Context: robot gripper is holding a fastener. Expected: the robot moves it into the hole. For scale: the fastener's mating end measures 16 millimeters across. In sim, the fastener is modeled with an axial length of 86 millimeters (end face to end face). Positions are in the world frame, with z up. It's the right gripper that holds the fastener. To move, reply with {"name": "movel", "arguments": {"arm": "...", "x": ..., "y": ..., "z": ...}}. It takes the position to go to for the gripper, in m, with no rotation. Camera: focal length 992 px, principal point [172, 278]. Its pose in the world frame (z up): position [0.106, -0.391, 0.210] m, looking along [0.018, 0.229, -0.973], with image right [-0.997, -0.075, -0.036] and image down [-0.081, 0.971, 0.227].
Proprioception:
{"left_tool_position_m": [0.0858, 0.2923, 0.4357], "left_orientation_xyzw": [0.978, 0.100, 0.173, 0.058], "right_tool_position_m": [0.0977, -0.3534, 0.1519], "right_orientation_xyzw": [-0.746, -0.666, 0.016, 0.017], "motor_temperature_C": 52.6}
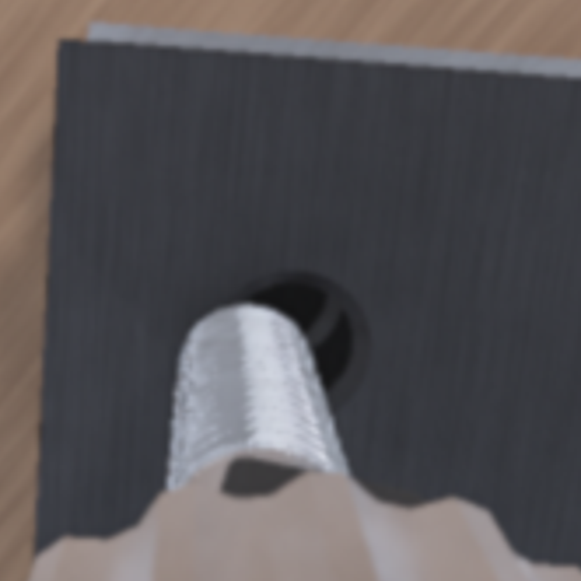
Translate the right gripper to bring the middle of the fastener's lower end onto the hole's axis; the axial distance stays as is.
{"name": "movel", "arguments": {"arm": "right", "x": 0.0915, "y": -0.3539, "z": 0.1519}}
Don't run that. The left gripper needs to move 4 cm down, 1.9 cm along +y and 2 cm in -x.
{"name": "movel", "arguments": {"arm": "left", "x": 0.0658, "y": 0.3113, "z": 0.3957}}
